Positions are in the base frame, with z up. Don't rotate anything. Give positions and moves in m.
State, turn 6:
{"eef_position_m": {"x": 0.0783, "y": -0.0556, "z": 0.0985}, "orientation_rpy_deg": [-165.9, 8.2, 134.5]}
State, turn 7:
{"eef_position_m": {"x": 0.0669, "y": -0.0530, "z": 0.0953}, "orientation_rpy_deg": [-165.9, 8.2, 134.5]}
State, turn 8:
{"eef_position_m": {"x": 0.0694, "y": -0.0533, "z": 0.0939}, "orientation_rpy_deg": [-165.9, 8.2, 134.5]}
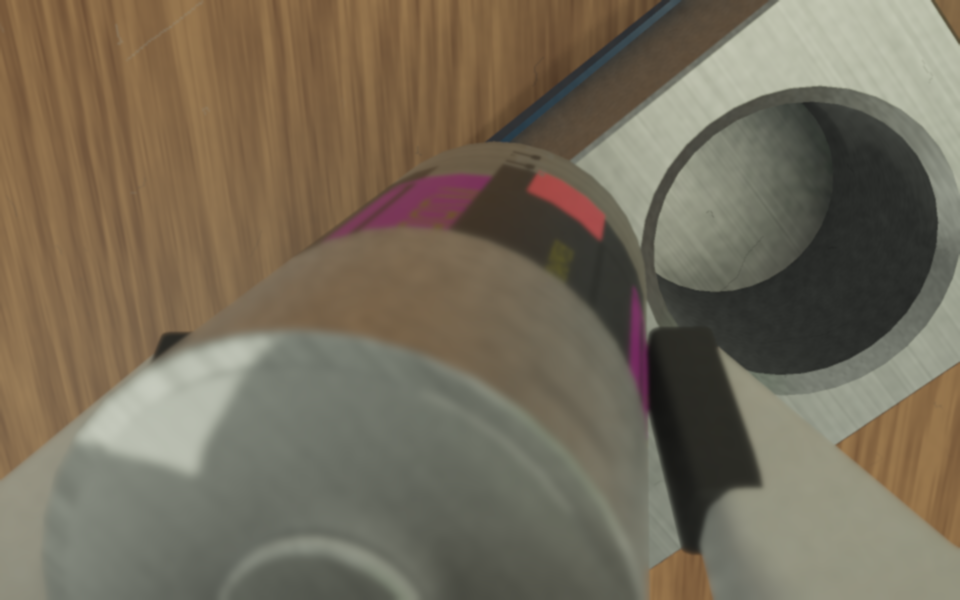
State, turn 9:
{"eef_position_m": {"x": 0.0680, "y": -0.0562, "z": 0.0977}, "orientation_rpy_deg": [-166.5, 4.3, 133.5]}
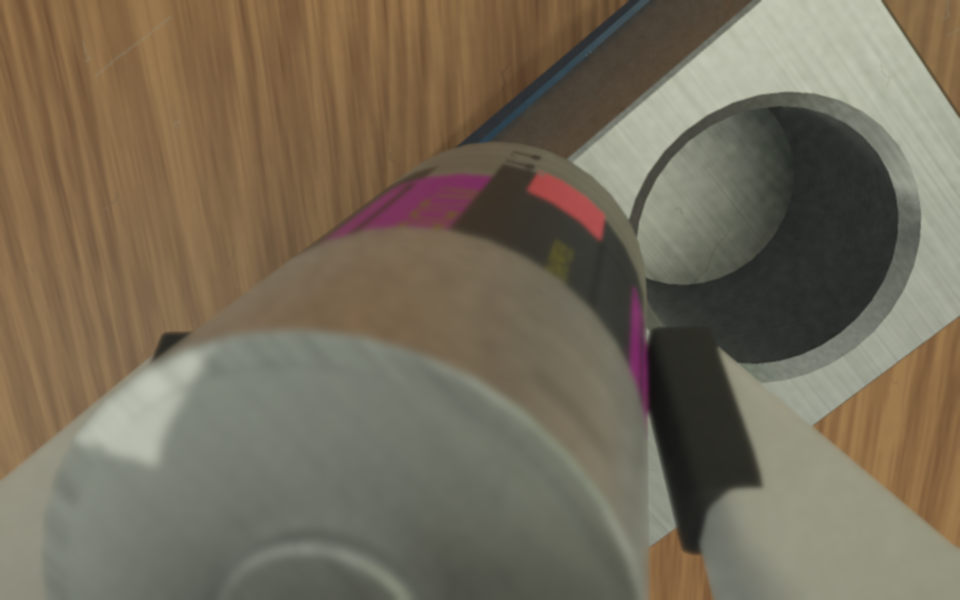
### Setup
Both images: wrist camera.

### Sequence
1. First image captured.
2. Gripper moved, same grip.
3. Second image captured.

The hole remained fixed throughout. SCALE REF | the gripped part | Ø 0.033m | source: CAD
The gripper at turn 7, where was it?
{"x": 0.0669, "y": -0.0530, "z": 0.0953}
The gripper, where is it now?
{"x": 0.0680, "y": -0.0562, "z": 0.0977}
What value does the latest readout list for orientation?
[-166.5, 4.3, 133.5]
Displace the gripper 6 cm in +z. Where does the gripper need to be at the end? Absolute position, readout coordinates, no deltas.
{"x": 0.0680, "y": -0.0562, "z": 0.1577}
